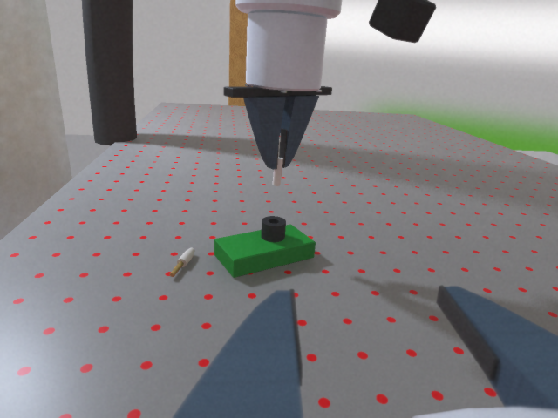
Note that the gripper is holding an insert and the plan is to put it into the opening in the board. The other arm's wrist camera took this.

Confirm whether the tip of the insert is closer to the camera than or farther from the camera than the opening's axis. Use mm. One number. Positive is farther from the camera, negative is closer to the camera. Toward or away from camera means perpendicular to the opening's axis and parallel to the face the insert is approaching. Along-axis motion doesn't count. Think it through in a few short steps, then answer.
Tip at (276, 184), opening at (273, 220)
Gap along the axis ≈ 30.0 mm
Pushed straight in, it lands at (274, 218)
Its miss has a component of 2.5 px farther from the camera
Scale that way ≈ 0.49 px/mm
Offset = 2.5 / 0.49 = 5.1 mm
Answer: 5.1
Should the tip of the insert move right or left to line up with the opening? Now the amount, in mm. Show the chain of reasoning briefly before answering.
Tip at (276, 184), opening at (273, 220)
Gap along the axis ≈ 30.0 mm
Pushed straight in, it lands at (274, 218)
Its miss has a component of 0.1 px right
Scale that way ≈ 1.2 px/mm
Offset = 0.1 / 1.2 = 0.1 mm
Answer: 0.1 mm left
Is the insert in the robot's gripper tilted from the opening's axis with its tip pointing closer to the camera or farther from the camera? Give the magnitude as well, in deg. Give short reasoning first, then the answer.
If it were straight, the insert would be seen about 71° from end-on
It's seen about 71° from end-on
Its tail end leans 71 - 71 = 0°
Answer: 0°
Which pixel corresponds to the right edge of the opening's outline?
(279, 221)
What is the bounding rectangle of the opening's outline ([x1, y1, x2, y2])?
[268, 218, 279, 223]
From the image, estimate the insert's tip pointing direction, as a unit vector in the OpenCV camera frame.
[-0.10, 0.92, 0.38]
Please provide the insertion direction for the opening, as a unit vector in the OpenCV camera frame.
[-0.06, 0.92, 0.38]
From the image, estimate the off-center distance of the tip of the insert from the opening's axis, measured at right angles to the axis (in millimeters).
5.1
